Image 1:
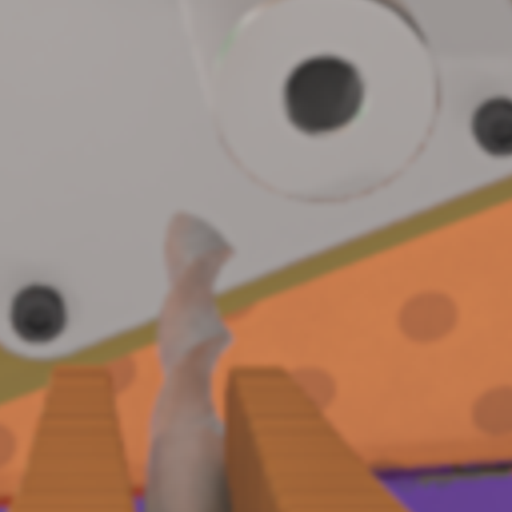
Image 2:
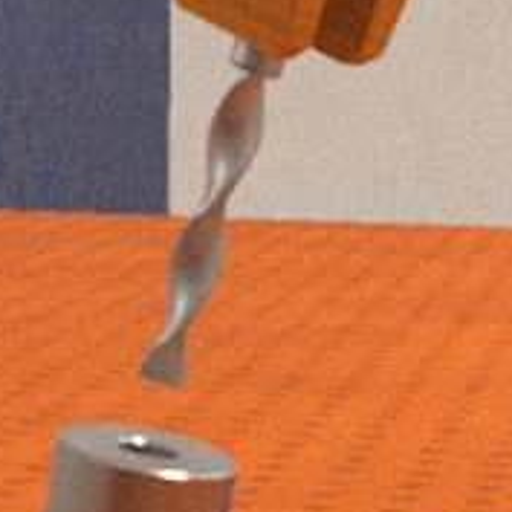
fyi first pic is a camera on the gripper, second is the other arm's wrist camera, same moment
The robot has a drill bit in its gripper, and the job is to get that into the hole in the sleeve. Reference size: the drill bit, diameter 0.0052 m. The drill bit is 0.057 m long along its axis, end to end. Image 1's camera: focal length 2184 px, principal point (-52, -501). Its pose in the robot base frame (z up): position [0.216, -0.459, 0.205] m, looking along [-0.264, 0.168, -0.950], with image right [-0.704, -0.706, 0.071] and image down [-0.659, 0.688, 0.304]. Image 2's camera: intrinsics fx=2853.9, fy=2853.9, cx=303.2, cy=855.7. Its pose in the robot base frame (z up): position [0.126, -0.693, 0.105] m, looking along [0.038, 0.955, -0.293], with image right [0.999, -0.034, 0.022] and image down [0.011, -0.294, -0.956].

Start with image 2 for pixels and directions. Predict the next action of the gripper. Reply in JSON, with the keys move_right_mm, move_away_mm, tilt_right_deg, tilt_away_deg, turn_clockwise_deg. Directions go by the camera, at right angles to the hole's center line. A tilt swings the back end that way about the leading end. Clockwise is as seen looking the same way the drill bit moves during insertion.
{"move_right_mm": 0.0, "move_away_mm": -13.7, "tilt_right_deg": -6, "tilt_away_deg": -4, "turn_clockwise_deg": 0}
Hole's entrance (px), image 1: (325, 96)
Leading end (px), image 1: (200, 235)
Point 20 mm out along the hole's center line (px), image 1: (375, 217)
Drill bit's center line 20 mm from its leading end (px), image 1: (194, 367)
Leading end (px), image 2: (160, 382)
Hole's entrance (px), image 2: (147, 447)
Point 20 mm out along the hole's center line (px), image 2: (185, 240)
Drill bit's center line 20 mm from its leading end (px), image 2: (219, 186)
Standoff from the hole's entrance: 4 mm
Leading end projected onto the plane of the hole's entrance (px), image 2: (153, 417)
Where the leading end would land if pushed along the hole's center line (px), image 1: (195, 213)

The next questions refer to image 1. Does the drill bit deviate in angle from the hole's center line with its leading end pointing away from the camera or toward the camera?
Away

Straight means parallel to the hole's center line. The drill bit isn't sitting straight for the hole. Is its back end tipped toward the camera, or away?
Toward
